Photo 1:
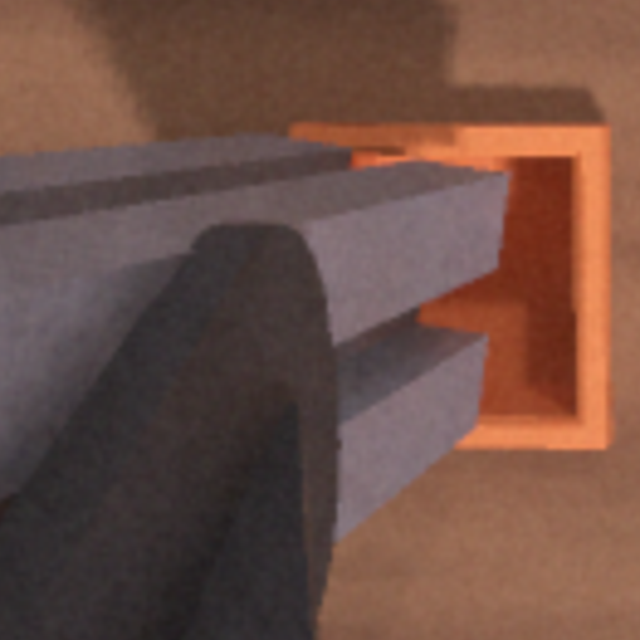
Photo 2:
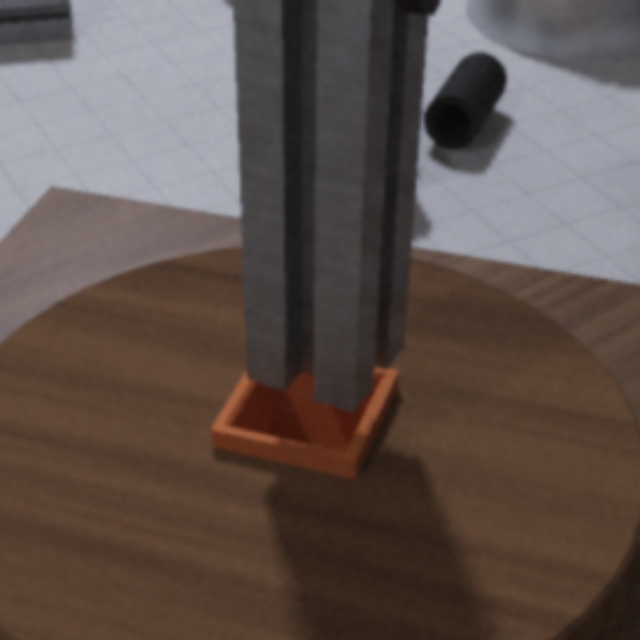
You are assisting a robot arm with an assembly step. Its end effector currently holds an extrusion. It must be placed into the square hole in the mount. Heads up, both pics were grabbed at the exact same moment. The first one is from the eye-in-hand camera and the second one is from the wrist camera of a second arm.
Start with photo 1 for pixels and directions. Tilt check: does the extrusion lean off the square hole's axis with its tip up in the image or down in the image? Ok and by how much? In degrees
0.0°

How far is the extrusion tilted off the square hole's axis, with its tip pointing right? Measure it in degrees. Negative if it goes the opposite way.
0.0

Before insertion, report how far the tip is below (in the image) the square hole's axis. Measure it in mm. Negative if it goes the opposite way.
-1

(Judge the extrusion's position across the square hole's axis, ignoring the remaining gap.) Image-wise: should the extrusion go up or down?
Down
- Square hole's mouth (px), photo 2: [306, 399]
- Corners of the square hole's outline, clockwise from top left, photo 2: [270, 353], [381, 375], [345, 449], [229, 423]
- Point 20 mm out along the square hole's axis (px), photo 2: [307, 305]
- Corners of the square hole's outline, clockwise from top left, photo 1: [318, 154], [572, 157], [575, 418], [322, 411]
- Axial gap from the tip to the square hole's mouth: 10 mm
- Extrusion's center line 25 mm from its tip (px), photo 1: [276, 315]
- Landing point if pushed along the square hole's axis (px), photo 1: [397, 269]
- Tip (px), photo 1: [367, 280]
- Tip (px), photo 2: [326, 362]

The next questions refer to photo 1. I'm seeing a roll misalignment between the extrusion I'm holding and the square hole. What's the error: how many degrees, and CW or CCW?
8.2° CW

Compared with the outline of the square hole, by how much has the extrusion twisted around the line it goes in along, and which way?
Clockwise, 8.2°.

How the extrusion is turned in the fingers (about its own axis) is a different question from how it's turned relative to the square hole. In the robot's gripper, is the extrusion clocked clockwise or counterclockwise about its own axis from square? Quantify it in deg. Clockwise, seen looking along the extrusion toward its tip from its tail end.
8.2° clockwise
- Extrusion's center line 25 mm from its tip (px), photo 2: [328, 234]
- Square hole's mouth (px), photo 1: [445, 286]
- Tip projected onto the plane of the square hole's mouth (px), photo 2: [325, 408]

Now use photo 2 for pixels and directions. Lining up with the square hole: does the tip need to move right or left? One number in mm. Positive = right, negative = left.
-3

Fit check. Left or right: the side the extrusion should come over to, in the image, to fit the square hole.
Left
